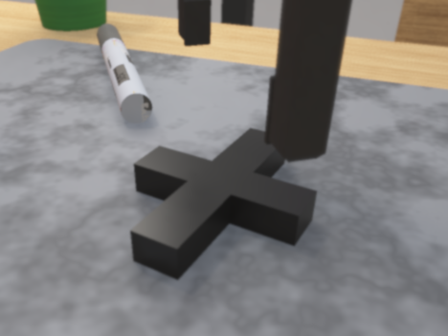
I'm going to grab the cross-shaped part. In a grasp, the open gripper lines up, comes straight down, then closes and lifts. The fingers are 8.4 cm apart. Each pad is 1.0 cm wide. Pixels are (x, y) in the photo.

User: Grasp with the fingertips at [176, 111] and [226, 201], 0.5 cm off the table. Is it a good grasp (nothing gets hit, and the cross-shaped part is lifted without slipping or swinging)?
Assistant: No
